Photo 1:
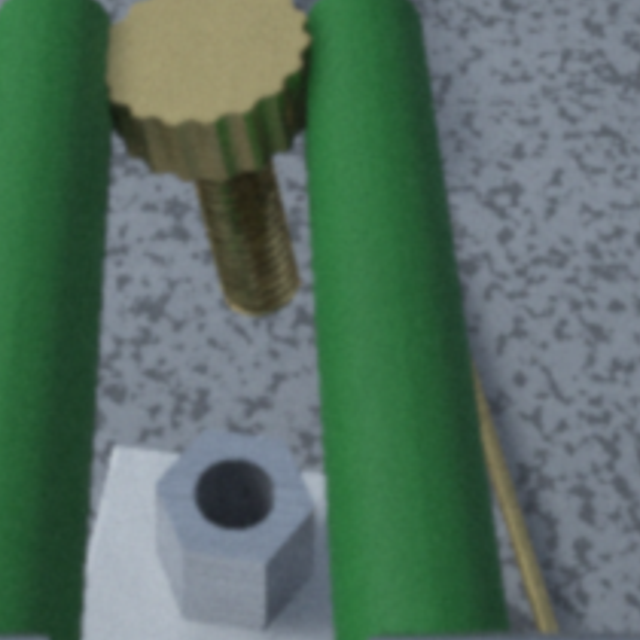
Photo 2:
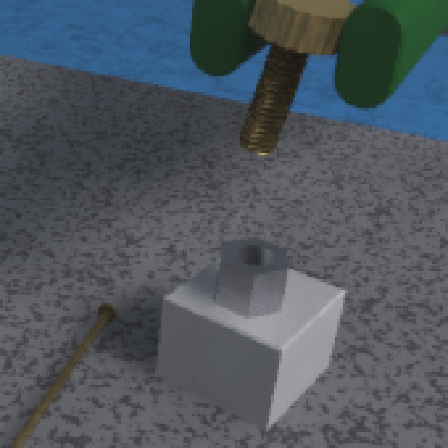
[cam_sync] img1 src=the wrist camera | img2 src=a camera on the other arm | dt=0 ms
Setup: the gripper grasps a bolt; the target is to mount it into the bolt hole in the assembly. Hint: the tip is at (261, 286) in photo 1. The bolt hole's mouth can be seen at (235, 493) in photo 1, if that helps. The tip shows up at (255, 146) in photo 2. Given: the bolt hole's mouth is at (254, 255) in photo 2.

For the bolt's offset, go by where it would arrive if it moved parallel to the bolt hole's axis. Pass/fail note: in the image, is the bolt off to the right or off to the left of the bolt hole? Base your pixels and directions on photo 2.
Off to the left
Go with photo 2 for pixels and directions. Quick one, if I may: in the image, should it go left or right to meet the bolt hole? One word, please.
right
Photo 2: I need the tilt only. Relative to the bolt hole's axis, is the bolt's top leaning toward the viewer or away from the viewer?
toward
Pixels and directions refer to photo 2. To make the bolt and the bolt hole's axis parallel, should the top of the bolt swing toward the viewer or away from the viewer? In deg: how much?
away, 2°
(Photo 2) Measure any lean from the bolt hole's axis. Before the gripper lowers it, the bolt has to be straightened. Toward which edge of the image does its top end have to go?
Left
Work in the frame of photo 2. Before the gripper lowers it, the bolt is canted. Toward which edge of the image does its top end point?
Right
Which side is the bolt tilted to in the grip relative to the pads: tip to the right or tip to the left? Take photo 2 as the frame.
left
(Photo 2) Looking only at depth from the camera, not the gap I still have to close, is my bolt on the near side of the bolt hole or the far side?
It's on the near side.
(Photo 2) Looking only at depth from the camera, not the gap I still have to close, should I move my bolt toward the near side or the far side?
Toward the far side.
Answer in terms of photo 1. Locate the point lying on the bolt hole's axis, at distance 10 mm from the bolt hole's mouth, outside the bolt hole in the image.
(235, 429)
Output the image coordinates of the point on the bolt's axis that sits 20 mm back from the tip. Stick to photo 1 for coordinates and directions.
(225, 139)
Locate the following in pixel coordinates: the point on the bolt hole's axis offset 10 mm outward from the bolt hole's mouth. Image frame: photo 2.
(261, 215)
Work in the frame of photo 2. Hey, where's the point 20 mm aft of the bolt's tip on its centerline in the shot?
(288, 55)
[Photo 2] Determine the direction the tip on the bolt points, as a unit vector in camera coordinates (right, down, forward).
[-0.20, 0.79, 0.58]
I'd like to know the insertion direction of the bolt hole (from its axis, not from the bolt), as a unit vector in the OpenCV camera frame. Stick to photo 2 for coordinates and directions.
[-0.04, 0.85, 0.53]
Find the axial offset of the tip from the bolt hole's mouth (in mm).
27 mm
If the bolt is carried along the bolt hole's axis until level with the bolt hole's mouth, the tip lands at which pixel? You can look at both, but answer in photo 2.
(238, 258)
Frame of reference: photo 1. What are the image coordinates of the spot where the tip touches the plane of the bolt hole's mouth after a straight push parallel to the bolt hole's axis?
(257, 466)
